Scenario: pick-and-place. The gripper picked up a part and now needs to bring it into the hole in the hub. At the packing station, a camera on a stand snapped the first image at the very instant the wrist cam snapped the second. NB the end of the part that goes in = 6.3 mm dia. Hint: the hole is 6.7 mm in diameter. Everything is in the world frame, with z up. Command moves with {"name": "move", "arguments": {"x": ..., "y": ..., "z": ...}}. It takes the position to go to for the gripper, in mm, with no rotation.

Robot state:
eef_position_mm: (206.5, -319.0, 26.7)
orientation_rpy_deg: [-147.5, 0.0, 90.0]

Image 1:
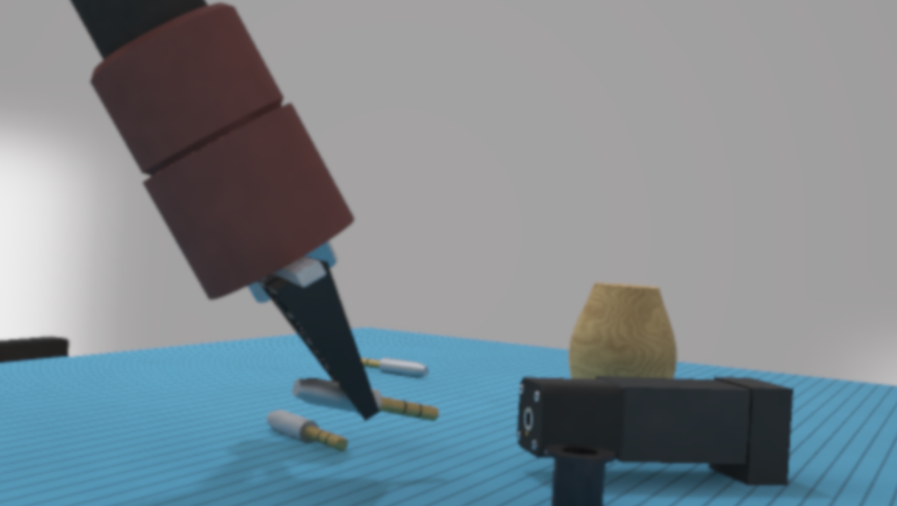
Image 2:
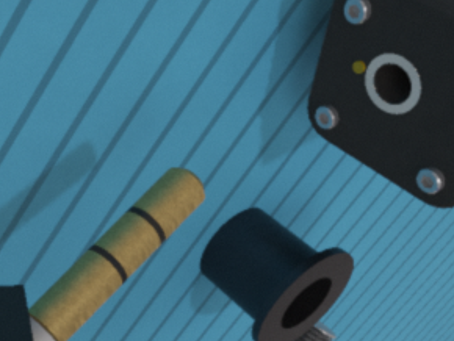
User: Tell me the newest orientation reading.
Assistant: [-147.5, 0.0, 90.0]
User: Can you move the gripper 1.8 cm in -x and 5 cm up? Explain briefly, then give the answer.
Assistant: Now at (206.5, -319.0, 26.7)
Move by (-18.0, 0.0, 50.0)
x: 206.5 - 18.0 = 188.5
y: -319.0 + 0.0 = -319.0
z: 26.7 + 50.0 = 76.7
Final answer: {"name": "move", "arguments": {"x": 188.5, "y": -319.0, "z": 76.7}}
